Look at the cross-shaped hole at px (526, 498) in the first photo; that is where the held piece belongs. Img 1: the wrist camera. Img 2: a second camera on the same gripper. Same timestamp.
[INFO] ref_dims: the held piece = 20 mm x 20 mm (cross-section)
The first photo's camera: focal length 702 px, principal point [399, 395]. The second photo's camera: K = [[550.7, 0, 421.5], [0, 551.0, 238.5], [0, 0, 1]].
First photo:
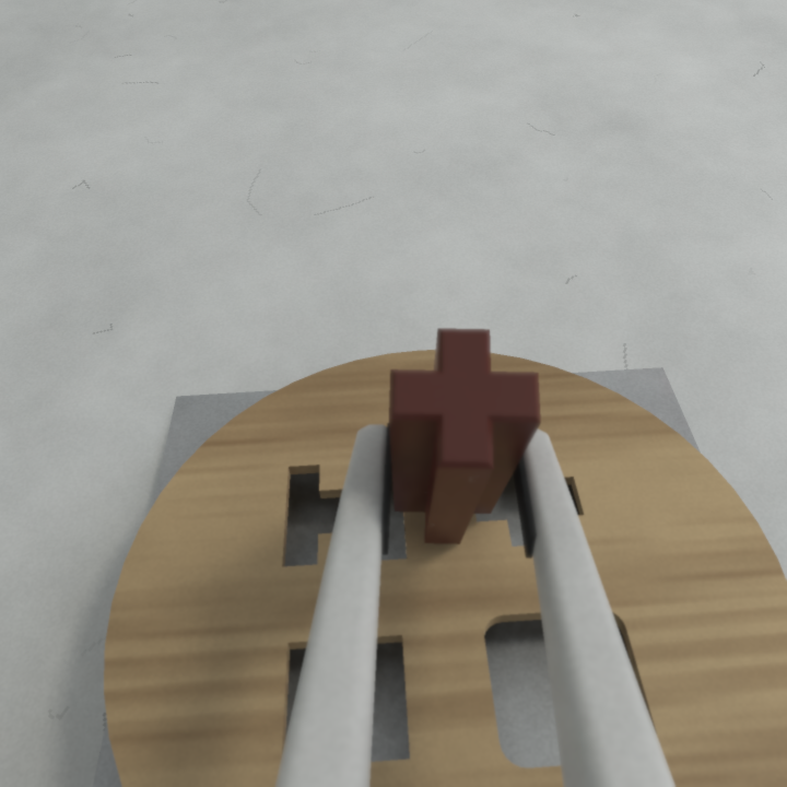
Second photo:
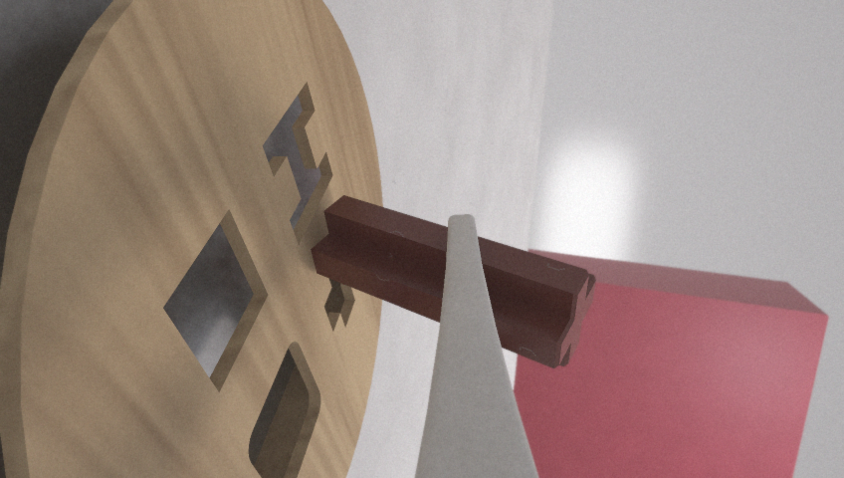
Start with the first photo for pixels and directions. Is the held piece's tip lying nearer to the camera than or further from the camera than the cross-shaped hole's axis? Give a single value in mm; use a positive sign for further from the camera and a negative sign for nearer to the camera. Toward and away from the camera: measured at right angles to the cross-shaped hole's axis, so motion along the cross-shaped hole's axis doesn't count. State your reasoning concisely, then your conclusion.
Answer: The first photo: tip at [442, 496], cross-shaped hole at [526, 498]
The second photo: tip at [338, 236], cross-shaped hole at [341, 286]
Let g be the gap along the axis, d the offset away from the first photo's camera, and s the offset to the right in the first photo
s ≈ -17.7 mm
In the first photo it looks -3.2 mm out along the axis: 0.58 g + 0.81 d + 0.08 s = -3.2
In the second photo it looks -1.4 mm out along the axis: 0.94 g + 0.28 d + 0.2 s = -1.4
Solving: g = 3.7 mm, d = -4.9 mm
Answer: -4.9
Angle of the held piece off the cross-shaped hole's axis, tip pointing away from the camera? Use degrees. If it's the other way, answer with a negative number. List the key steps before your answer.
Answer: Tip at [442, 496]
50 mm back along its center line: [459, 416]
If it were straight, that would be at [448, 315]
The difference has a component of 82.8 px nearer to the camera
At about 4.67 px/mm, that's 82.8 / 4.67 = 17.7 mm
Its rear end leans asin(17.7 / 50) = 21° that way, so its tip points further from the camera
Answer: 21
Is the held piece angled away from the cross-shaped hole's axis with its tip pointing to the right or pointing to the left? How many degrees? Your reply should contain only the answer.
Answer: Left, 5°
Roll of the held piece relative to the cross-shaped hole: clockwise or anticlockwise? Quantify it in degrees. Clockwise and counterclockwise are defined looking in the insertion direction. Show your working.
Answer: Across its tip, its midline runs from [398, 495] to [486, 497]
Matched to the cross-shaped hole, that would run from [398, 499] to [486, 493]
So it's rolled about 5° clockwise
Answer: Clockwise, 5°
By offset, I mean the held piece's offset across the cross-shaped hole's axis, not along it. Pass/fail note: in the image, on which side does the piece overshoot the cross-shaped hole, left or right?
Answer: Left
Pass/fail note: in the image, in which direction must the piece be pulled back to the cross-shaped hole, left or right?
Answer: Right
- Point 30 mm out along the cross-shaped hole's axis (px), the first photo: [543, 405]
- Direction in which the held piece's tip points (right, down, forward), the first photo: [0.01, 0.36, 0.93]
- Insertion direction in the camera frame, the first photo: [0.03, 0.68, 0.74]
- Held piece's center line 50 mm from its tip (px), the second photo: [535, 305]
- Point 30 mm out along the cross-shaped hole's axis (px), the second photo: [454, 292]
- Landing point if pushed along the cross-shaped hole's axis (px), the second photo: [324, 236]
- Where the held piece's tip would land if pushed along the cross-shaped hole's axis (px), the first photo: [441, 506]
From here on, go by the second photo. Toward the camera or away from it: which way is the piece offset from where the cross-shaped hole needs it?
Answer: Toward
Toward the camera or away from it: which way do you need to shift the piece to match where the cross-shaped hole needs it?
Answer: Away
